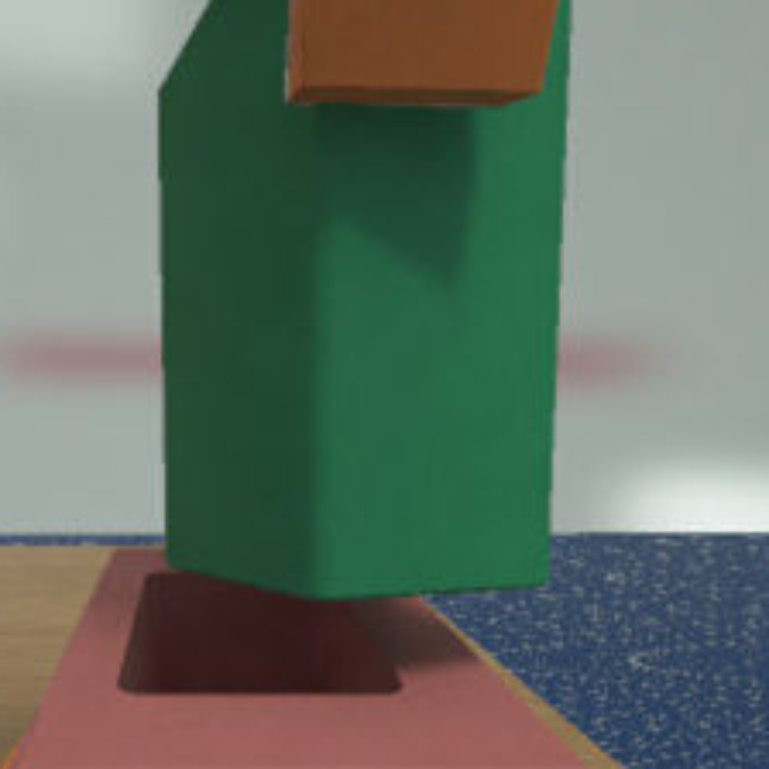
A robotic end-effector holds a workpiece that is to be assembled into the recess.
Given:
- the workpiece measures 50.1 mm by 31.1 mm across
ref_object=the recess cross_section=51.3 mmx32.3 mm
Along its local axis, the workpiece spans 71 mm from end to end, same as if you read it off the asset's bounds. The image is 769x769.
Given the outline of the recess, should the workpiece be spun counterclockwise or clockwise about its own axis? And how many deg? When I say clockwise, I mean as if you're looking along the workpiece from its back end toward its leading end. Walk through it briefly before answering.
Across its leading end, its midline runs from (225, 580) to (415, 570)
Matched to the recess, that would run from (216, 576) to (434, 574)
So it's rolled about 21° counterclockwise
Answer: clockwise, 21°
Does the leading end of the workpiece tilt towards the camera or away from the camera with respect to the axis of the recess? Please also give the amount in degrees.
towards, 10°
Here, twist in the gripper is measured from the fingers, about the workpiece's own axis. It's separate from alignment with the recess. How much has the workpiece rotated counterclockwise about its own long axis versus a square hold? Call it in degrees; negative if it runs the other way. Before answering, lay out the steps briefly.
Across its leading end, its midline runs from (225, 580) to (415, 570)
Square in the fingers, that would run from (216, 577) to (431, 573)
So it's rolled about 17° counterclockwise
Answer: 17
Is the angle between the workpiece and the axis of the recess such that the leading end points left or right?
right
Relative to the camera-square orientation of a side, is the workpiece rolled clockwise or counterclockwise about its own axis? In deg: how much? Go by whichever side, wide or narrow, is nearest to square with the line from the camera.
counterclockwise, 31°
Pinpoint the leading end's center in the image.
(325, 575)
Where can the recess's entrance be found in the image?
(247, 618)
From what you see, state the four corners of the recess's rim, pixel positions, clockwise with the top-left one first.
(145, 571), (329, 571), (410, 695), (113, 695)
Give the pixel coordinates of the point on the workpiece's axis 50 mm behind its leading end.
(327, 192)
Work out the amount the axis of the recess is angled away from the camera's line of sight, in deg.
71°
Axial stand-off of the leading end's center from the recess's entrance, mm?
6.8 mm
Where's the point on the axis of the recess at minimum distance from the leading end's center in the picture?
(247, 572)
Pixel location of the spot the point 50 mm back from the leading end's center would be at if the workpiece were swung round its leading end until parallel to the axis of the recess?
(346, 167)
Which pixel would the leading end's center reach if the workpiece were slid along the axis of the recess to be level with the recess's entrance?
(322, 621)
